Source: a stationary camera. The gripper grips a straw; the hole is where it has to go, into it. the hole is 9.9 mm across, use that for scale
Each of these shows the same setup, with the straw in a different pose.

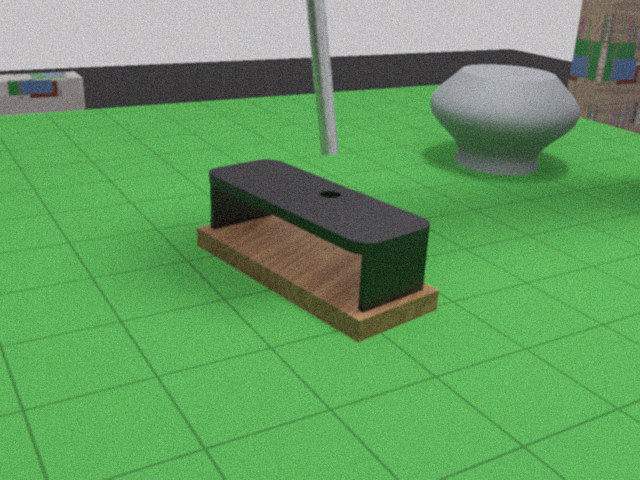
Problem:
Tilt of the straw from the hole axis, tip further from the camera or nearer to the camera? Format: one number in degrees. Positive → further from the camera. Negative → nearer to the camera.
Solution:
-5
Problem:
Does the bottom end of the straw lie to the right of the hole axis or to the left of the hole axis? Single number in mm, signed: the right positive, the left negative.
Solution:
-1.1
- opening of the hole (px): (330,194)
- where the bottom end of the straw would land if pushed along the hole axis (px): (327,193)

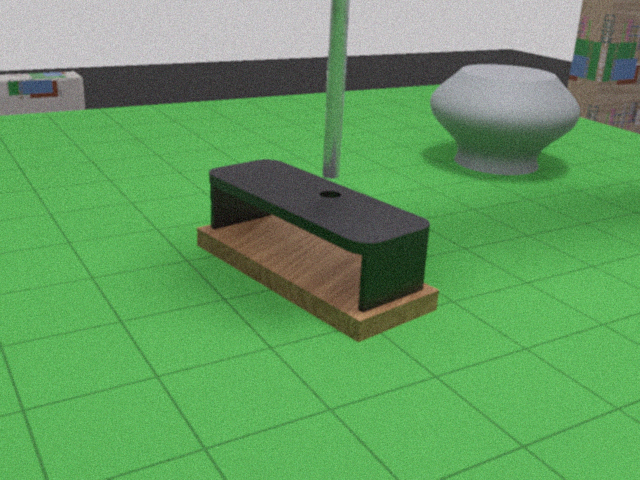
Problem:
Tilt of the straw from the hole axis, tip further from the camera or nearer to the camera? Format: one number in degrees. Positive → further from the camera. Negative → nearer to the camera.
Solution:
5
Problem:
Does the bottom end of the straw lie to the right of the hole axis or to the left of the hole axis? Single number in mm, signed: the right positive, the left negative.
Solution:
-0.2
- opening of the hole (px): (330,194)
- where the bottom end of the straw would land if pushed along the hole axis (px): (330,189)
